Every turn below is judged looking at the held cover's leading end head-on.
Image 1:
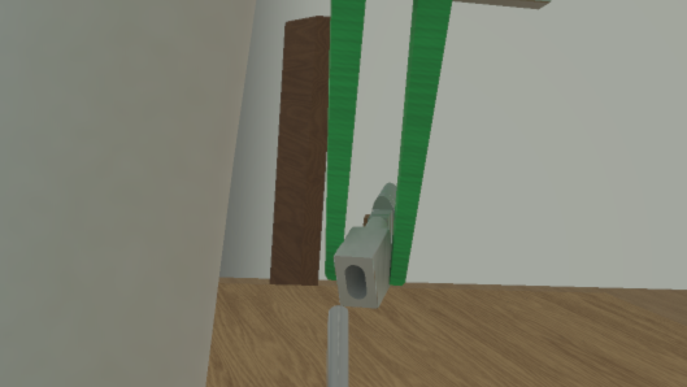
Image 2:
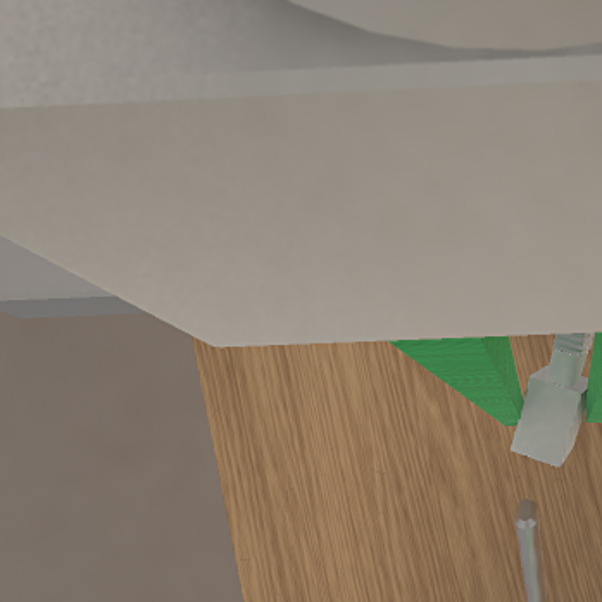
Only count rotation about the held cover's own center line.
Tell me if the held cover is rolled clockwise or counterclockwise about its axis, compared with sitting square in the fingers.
counterclockwise
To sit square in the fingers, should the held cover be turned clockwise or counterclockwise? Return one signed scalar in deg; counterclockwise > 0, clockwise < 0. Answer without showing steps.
-13
